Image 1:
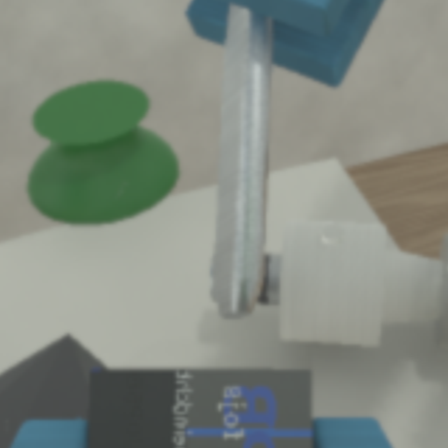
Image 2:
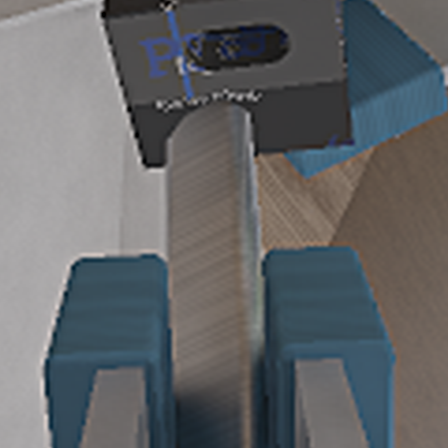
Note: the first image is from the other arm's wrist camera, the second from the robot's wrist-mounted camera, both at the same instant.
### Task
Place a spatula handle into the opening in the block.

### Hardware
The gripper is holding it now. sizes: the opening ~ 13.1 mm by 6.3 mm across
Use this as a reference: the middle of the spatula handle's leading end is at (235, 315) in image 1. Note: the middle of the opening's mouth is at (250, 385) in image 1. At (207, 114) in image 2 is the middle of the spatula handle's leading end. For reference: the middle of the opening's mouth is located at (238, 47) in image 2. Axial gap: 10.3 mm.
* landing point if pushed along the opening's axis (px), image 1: (234, 390)
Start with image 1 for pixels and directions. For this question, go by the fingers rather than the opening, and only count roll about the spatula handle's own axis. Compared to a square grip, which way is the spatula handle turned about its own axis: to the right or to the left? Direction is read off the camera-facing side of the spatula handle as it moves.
right
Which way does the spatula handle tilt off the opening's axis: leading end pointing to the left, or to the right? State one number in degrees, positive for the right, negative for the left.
-2
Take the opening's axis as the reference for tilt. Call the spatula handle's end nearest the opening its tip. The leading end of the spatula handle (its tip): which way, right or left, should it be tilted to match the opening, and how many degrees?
Right, 2°
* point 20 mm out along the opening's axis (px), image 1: (252, 237)
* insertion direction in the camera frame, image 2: [0.03, -0.78, 0.62]
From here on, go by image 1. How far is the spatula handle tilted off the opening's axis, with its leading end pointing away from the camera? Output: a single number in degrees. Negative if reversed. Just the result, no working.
4
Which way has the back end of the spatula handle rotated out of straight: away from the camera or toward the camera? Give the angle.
Toward the camera, 4°
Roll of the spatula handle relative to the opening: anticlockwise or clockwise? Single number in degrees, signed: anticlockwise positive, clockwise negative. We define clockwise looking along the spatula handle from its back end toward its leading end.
23
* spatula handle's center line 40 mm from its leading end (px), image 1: (248, 46)
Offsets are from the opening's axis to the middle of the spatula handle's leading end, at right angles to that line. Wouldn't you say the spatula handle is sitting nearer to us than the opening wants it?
No
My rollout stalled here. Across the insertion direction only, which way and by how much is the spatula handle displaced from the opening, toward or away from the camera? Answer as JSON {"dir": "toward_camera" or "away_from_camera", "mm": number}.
{"dir": "away_from_camera", "mm": 4.2}
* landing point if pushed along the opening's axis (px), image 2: (209, 65)
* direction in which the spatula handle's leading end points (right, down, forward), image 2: [-0.02, -0.75, 0.66]
